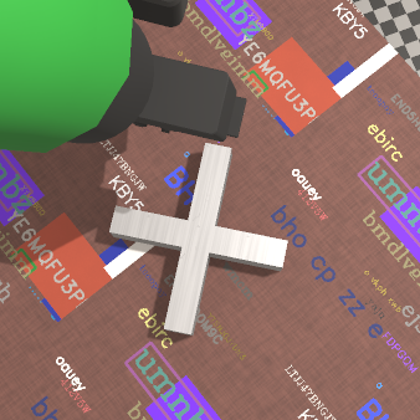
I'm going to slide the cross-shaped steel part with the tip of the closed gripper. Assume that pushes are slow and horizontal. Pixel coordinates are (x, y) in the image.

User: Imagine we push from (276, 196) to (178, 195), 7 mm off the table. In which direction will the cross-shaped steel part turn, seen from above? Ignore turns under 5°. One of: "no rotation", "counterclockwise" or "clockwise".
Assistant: counterclockwise
